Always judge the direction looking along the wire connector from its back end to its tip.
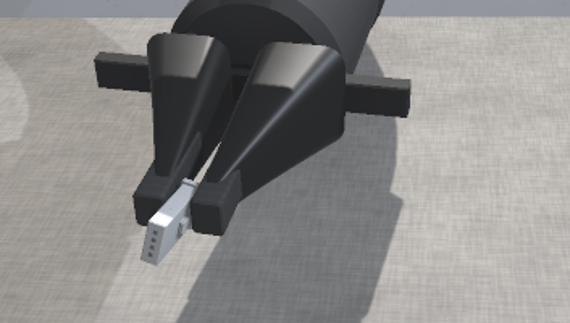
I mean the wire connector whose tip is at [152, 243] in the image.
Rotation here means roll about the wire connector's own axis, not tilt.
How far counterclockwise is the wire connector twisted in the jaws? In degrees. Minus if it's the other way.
13
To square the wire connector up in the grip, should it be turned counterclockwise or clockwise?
clockwise
